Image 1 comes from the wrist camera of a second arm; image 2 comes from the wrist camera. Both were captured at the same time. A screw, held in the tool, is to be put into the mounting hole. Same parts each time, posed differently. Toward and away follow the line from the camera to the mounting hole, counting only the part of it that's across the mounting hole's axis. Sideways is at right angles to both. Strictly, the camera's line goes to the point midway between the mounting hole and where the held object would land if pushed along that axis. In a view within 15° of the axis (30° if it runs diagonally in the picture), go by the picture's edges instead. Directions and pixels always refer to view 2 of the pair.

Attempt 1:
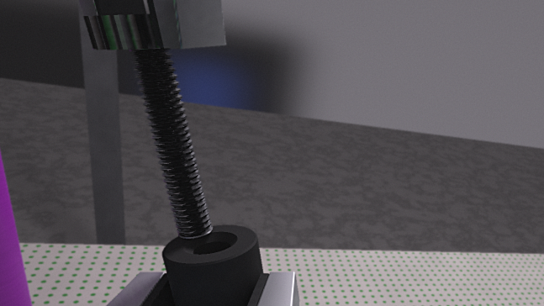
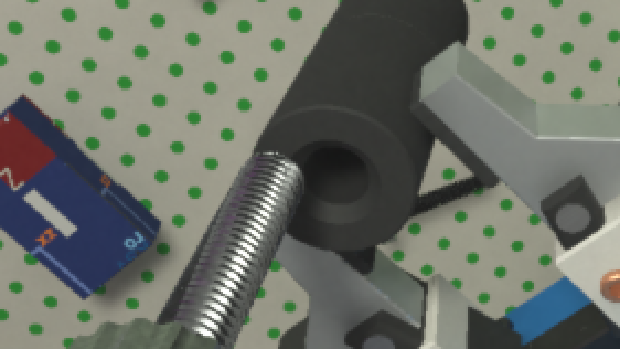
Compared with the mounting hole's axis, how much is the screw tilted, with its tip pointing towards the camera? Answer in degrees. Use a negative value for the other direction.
+1
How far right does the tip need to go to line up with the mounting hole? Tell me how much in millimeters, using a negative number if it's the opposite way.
+6.6
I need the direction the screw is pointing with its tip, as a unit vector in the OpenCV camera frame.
[0.01, -0.52, 0.85]
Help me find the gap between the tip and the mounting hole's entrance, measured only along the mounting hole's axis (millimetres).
0.2

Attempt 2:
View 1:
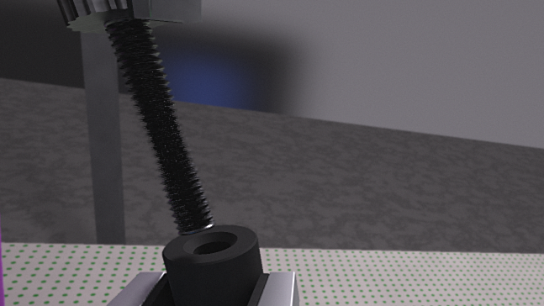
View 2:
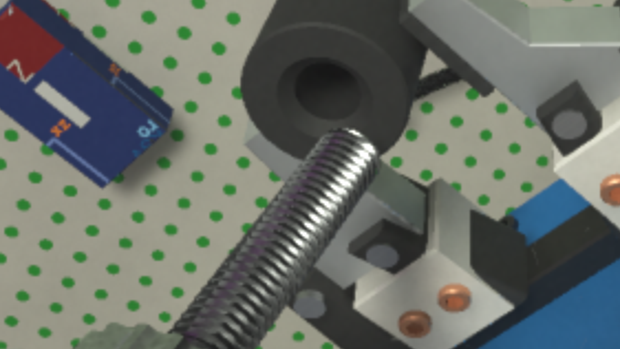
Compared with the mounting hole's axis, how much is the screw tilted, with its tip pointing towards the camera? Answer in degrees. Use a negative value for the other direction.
+6
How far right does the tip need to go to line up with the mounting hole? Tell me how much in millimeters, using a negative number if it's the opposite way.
-5.1
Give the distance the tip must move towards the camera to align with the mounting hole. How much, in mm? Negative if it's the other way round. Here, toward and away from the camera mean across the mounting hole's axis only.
+2.2
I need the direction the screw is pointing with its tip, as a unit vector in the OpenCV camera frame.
[0.24, -0.59, 0.77]
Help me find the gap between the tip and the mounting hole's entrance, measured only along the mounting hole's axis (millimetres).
5.8
